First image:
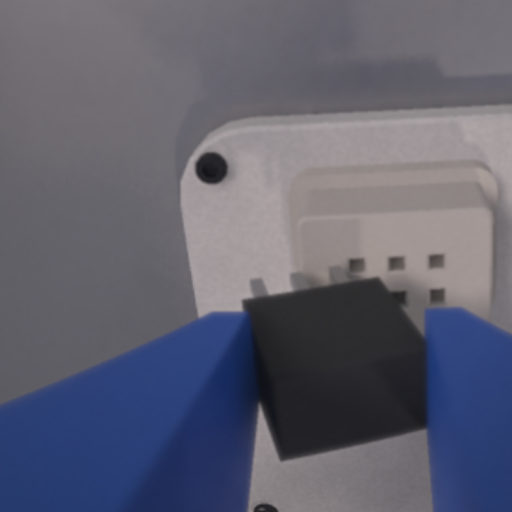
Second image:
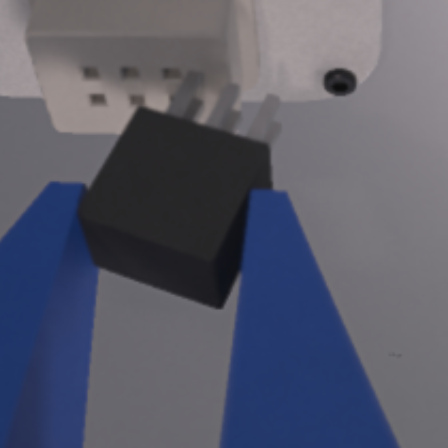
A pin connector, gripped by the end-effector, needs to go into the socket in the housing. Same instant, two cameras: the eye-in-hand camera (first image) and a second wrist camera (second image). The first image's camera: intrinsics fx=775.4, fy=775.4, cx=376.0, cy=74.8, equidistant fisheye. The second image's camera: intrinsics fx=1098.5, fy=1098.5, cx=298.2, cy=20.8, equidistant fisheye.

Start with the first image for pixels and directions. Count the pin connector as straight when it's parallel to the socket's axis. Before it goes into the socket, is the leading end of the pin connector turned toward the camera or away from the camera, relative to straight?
away
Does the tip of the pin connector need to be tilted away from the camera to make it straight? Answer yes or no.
no
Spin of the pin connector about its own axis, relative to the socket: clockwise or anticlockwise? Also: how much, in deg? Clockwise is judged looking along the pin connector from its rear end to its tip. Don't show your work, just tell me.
Clockwise, 1°
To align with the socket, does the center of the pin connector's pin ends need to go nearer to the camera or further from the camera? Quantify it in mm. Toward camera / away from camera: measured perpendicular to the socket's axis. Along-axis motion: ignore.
Nearer, 1.5 mm
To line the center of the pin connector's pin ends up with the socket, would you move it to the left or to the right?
Right
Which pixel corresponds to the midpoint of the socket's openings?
[397, 282]
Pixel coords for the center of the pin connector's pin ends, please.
[297, 295]
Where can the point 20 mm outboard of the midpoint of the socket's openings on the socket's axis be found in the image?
[404, 372]
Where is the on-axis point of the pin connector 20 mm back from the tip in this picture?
[342, 383]
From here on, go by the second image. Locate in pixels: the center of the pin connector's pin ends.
[235, 100]
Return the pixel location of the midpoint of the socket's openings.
[133, 88]
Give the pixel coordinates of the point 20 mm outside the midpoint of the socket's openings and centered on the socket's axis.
[108, 224]
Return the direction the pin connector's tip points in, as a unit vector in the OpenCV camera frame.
[0.35, -0.68, 0.64]
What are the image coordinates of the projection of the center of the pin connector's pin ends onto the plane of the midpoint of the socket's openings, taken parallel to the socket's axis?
[236, 88]
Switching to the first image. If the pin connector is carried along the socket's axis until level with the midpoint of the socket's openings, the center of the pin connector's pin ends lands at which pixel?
[298, 287]
